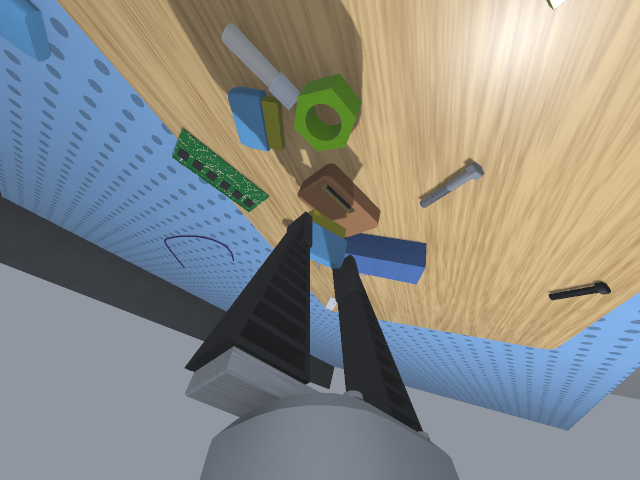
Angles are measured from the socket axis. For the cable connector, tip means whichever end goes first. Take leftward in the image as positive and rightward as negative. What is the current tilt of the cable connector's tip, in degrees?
5°
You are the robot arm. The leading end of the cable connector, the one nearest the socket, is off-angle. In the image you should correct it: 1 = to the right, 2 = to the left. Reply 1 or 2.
1
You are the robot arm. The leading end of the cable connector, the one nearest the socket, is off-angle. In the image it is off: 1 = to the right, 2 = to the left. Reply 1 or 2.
2
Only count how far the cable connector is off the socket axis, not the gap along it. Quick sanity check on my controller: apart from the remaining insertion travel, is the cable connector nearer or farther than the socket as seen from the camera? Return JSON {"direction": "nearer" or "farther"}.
{"direction": "farther"}
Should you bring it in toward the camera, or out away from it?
In toward the camera
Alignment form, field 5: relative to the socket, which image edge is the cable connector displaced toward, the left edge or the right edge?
Left edge
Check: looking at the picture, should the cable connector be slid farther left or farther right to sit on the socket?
Farther right
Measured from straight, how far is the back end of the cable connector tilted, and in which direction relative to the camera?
10°, away from the camera
